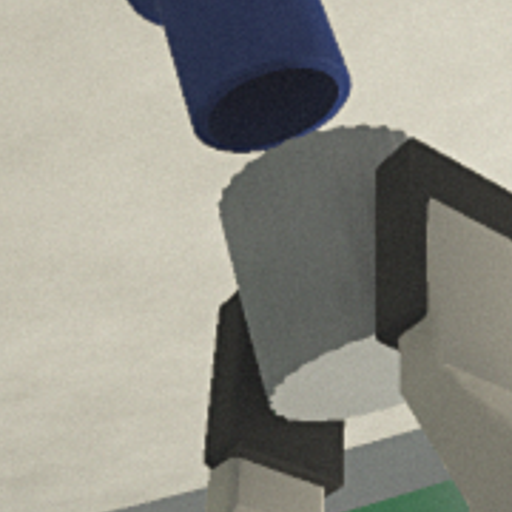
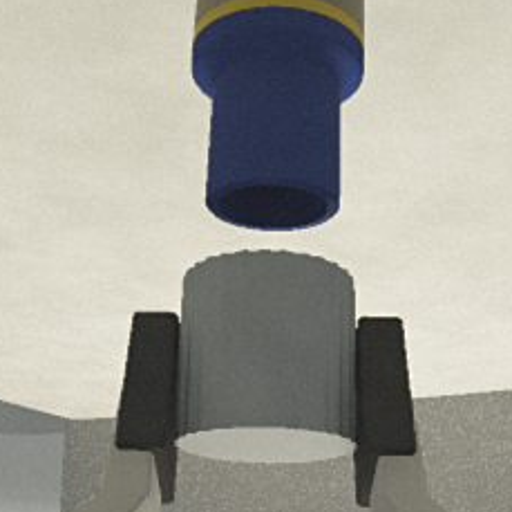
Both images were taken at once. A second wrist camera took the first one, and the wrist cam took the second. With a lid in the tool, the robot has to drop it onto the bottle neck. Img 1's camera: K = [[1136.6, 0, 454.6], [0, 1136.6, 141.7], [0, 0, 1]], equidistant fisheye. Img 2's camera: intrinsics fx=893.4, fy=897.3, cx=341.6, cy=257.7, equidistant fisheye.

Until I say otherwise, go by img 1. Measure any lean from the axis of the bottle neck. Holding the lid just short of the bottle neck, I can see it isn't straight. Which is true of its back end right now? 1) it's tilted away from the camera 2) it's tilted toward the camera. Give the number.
2
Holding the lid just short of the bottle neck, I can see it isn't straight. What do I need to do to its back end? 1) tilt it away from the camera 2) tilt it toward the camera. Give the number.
1
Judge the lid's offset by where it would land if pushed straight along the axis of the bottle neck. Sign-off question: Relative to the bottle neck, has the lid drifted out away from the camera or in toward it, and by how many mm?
Out away from the camera, 3 mm
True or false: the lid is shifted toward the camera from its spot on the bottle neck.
False
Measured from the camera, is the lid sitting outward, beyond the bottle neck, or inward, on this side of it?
Outward
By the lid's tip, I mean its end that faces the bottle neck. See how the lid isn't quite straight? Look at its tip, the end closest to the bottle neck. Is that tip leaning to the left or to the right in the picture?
Right
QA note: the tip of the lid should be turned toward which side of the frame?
Left
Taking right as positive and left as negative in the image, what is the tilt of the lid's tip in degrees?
3°
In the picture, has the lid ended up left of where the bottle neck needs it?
No
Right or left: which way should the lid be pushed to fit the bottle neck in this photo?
It should be pushed to the left.
